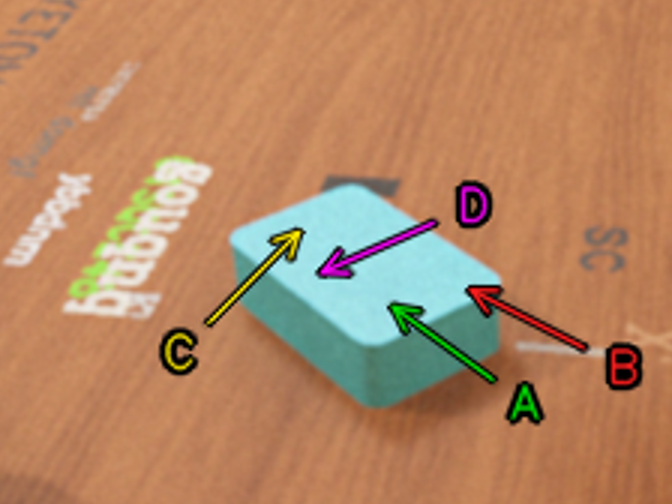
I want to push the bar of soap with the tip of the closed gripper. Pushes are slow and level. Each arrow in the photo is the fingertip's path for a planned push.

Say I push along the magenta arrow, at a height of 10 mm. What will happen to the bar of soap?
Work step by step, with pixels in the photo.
The push goes from (434, 222) to (322, 272).
In the photo, it goes mostly left.
The center of mass is at (363, 289). Projected to the push's height, it's at (363, 297).
The push's line passes above the center of mass.
Pushing left, above the center of mass, turns it counterclockwise.
Answer: It slides, and turns counterclockwise by about 35° (seen from above).
